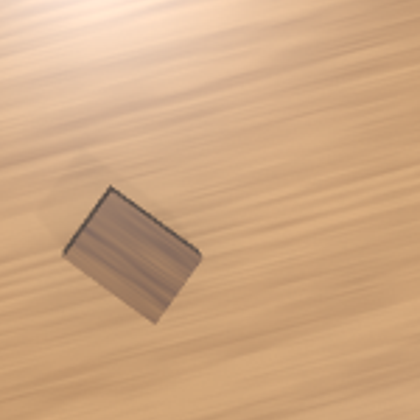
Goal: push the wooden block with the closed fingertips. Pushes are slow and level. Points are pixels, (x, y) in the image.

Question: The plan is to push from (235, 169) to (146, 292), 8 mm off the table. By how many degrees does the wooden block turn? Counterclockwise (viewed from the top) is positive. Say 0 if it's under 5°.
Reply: -56
